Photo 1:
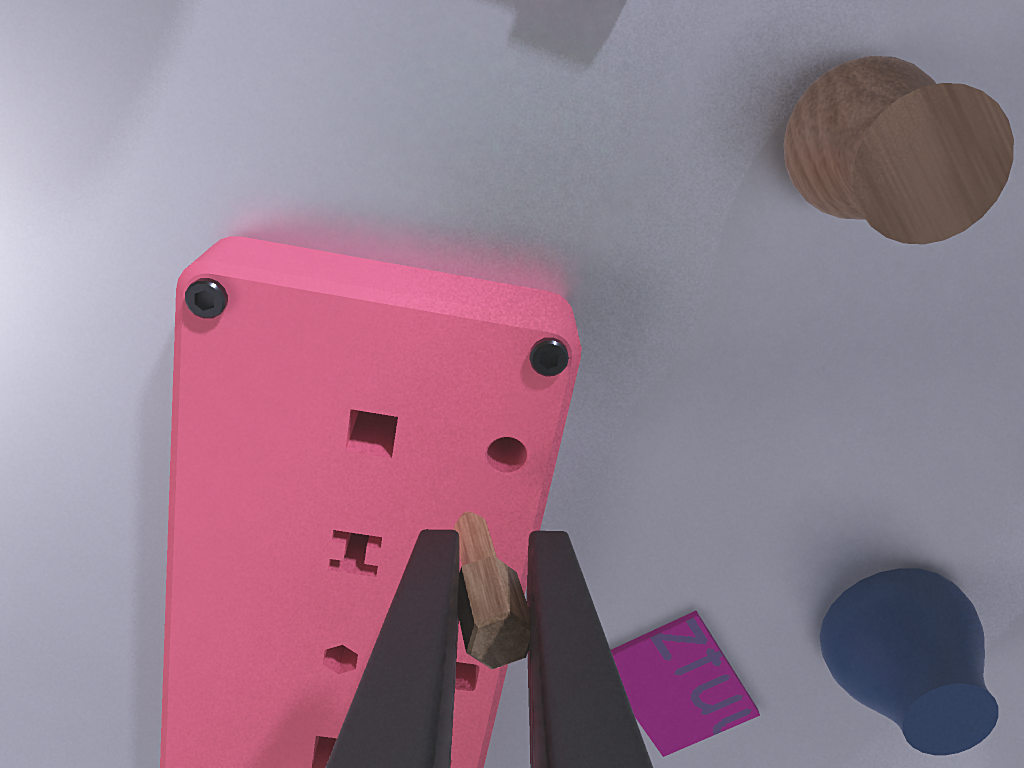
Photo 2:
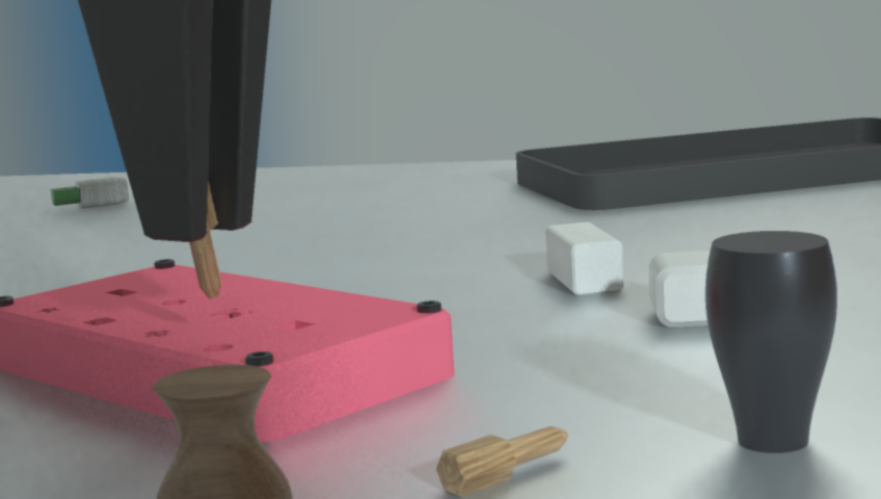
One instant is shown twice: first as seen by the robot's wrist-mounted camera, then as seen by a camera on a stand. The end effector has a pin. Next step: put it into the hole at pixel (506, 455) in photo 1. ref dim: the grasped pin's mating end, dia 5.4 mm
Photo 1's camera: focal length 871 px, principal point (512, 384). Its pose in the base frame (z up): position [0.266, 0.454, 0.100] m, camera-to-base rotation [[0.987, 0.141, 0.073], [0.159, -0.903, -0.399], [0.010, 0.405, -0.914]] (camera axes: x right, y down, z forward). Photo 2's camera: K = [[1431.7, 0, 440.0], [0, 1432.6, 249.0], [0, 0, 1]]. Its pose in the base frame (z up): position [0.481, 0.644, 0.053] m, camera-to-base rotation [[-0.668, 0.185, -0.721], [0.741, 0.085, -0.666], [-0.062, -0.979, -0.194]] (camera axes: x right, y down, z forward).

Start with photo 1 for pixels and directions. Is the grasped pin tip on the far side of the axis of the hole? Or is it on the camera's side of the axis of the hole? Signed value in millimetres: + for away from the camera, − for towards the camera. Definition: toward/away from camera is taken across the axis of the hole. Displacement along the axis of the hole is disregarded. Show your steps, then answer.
Photo 1: tip at (467, 517), hole at (506, 455)
Photo 2: tip at (213, 297), hole at (217, 347)
Let g be the gap along the axis, d the offset away from photo 1's camera, and s the offset to the right in photo 1
s ≈ -6.2 mm
In photo 1 it looks 10.0 mm out along the axis: 0.48 g + 0.88 d + 0.04 s = 10.0
In photo 2 it looks 12.1 mm out along the axis: 0.97 g + 0.18 d - 0.17 s = 12.1
Solving: g = 10.3 mm, d = 6.0 mm
Final answer: 6.0

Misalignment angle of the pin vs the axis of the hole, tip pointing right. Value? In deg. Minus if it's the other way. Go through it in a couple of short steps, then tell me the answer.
Tip at (467, 517)
30 mm back along its center line: (500, 639)
If it were straight, that would be at (459, 642)
The difference has a component of 41.1 px right
At about 7.6 px/mm, that's 41.1 / 7.6 = 5.4 mm
Its back end leans asin(5.4 / 30) = 10° that way, so its tip points left
Final answer: -10
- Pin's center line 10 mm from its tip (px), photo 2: (204, 258)
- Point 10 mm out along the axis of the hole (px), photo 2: (213, 305)
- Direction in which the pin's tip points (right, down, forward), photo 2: [0.16, 0.93, 0.34]
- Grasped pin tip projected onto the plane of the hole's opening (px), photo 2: (217, 338)
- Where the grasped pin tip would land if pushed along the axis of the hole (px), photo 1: (469, 485)

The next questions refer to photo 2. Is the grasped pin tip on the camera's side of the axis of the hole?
No

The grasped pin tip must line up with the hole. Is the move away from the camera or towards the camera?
Towards
